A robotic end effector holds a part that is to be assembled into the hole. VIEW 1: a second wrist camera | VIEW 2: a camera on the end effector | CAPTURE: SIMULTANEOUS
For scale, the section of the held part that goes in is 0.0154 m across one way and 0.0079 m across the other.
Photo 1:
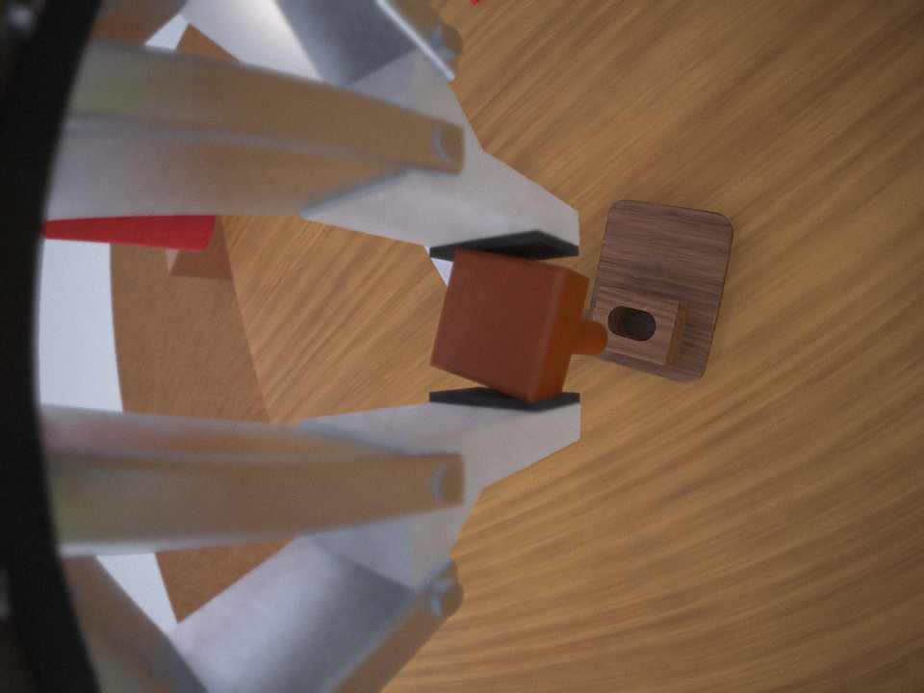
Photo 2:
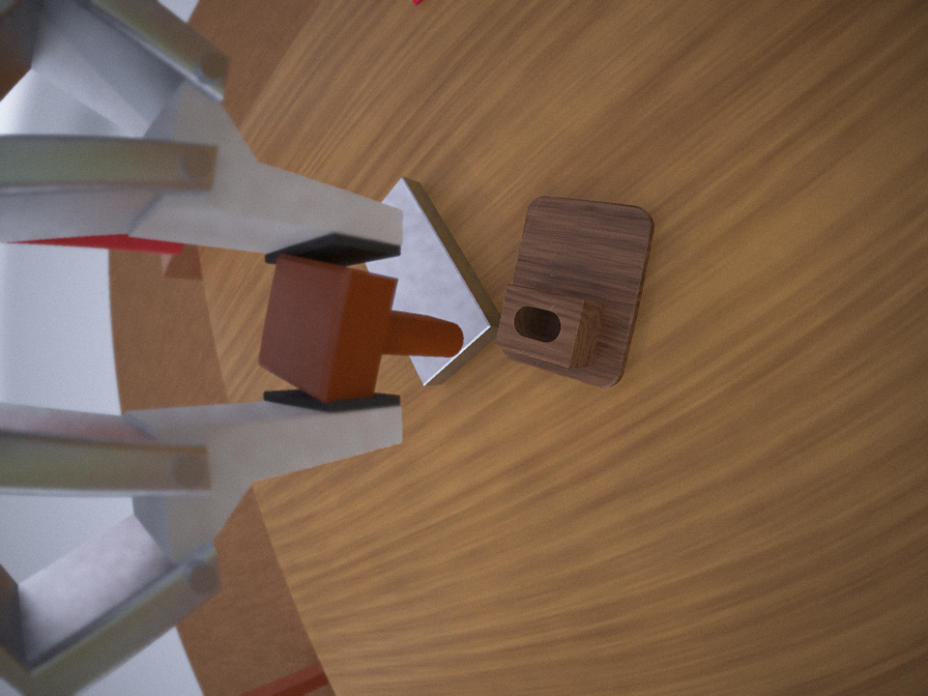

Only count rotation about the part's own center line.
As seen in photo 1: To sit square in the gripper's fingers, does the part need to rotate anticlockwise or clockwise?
Anticlockwise
